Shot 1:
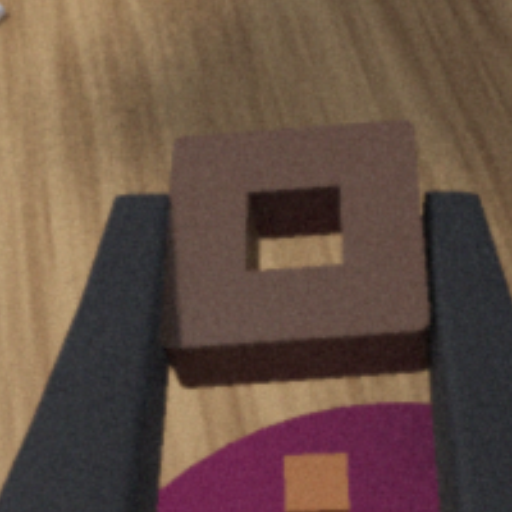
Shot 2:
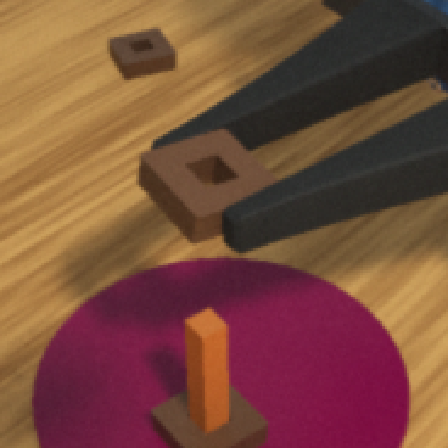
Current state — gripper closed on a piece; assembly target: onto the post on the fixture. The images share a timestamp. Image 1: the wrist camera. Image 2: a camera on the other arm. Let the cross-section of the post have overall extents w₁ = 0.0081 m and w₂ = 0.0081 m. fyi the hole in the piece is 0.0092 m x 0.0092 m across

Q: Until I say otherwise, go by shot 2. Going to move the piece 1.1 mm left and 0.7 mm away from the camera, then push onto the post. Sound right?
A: Not yet. Swing the piece's rear end 9.4° left, pivoting on its lower end. Then make that move, and push it straight on.
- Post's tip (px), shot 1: (316, 481)
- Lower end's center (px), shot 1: (303, 274)
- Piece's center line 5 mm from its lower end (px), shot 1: (297, 247)
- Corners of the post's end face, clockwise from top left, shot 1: (284, 455), (346, 453), (349, 508), (285, 511)
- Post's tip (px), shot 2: (205, 322)
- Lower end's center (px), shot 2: (206, 198)
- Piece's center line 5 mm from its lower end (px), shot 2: (209, 182)
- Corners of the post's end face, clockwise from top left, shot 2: (184, 320), (209, 307), (227, 325), (202, 338)
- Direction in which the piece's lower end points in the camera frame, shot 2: [-0.16, 0.76, 0.63]
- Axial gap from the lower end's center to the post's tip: 42.9 mm
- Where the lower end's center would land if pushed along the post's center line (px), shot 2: (210, 324)
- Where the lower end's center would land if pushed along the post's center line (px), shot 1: (307, 485)
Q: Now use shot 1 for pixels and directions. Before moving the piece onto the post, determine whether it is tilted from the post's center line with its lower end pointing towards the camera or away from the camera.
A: Away
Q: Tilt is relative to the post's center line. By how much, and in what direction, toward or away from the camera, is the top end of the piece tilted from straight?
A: 7.3° toward the camera
